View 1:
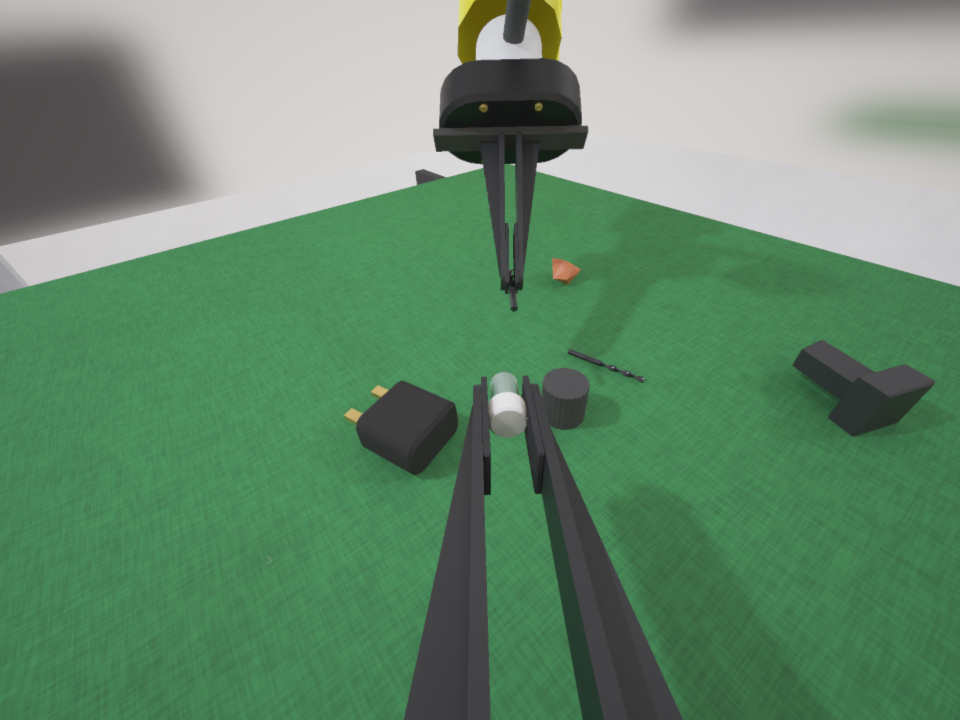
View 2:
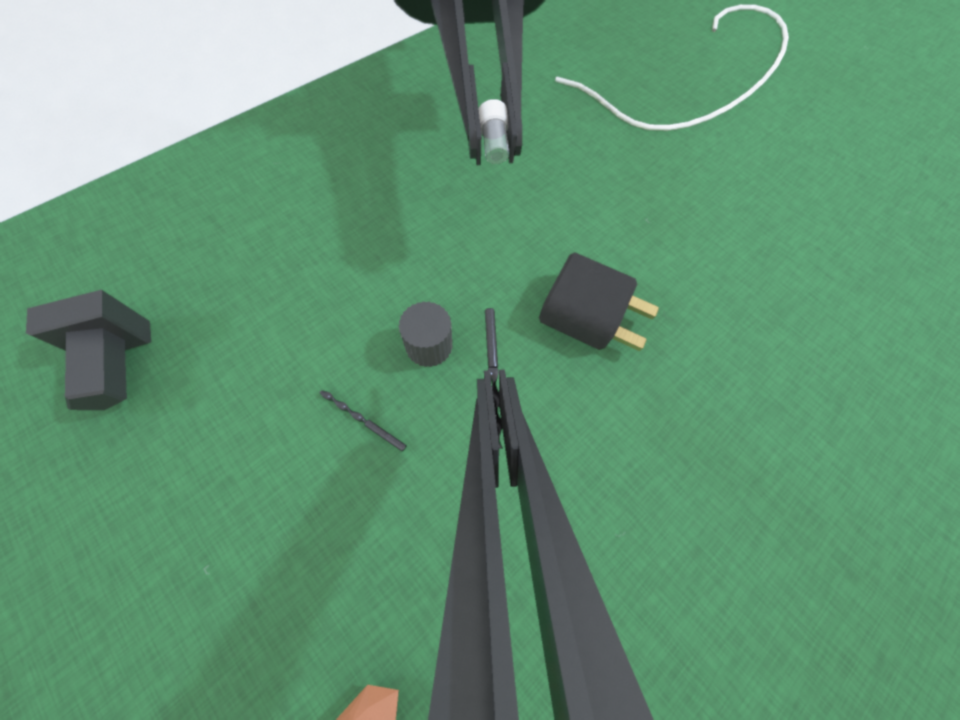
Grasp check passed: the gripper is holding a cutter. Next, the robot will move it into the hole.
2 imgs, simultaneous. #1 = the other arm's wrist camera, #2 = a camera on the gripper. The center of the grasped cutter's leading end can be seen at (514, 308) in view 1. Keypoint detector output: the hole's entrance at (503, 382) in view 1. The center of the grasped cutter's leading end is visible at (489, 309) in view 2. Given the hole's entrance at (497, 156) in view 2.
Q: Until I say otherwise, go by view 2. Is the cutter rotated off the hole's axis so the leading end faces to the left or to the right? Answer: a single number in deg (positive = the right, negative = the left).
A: 2
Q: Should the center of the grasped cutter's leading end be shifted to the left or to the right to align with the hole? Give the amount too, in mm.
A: 10.3 mm right
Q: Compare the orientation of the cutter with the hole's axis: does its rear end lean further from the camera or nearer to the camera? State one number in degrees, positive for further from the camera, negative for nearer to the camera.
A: -3
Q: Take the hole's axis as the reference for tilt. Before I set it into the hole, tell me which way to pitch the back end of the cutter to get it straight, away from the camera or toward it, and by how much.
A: Away from the camera by 3°
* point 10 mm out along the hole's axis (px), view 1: (501, 368)
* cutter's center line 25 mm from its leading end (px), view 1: (512, 289)
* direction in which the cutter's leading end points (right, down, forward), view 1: [-0.03, 0.56, -0.83]
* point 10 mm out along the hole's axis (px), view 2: (499, 176)
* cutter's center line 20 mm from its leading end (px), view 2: (492, 358)
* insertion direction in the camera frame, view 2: [-0.09, -0.97, 0.24]
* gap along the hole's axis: 69.9 mm
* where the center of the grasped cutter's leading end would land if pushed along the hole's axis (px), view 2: (473, 159)
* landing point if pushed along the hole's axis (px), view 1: (530, 383)
